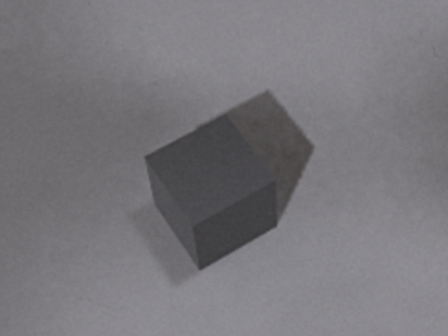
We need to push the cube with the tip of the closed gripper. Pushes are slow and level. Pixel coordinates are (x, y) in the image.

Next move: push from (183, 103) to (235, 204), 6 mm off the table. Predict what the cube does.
It slides, and turns clockwise by about 45° (seen from above).
